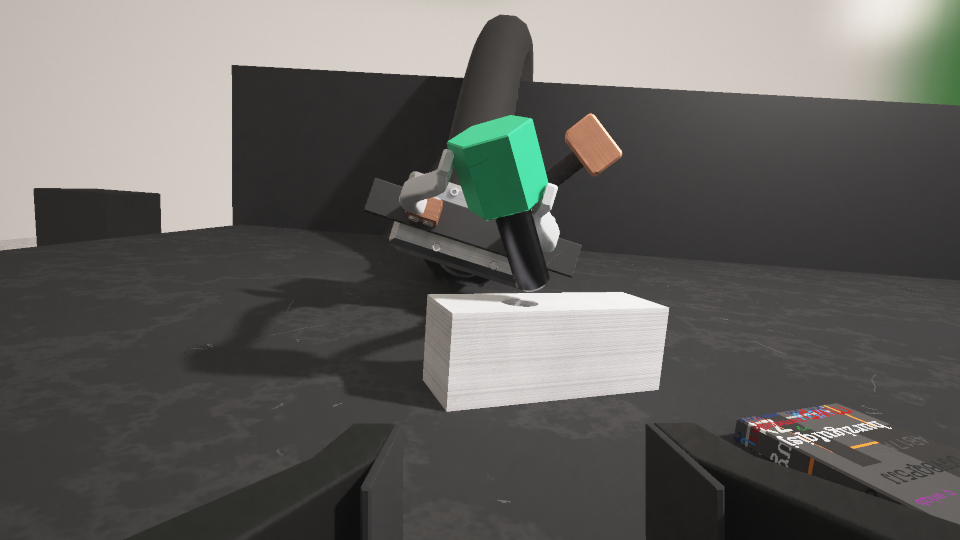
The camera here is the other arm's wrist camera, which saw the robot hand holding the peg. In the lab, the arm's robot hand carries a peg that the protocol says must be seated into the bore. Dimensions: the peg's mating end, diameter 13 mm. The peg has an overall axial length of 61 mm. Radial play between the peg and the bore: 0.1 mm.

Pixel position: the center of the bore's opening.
[519, 302]

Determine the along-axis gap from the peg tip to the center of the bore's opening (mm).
6.2 mm

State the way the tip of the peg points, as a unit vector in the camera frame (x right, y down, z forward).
[0.29, 0.84, 0.46]

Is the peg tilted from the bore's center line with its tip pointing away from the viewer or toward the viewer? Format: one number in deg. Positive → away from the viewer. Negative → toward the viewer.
22

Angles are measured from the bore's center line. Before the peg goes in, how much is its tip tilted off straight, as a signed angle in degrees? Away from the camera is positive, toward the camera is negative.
+22°

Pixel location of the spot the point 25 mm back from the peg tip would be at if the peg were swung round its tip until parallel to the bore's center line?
[539, 218]

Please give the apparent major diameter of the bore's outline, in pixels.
36 px

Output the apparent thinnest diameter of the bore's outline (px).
7 px

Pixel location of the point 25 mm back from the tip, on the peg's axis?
[516, 226]

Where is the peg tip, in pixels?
[533, 285]

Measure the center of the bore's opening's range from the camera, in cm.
19.1 cm

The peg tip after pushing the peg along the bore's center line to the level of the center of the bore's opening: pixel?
[532, 301]

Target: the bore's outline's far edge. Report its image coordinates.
[519, 298]

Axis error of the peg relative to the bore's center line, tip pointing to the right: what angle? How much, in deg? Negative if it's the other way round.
18
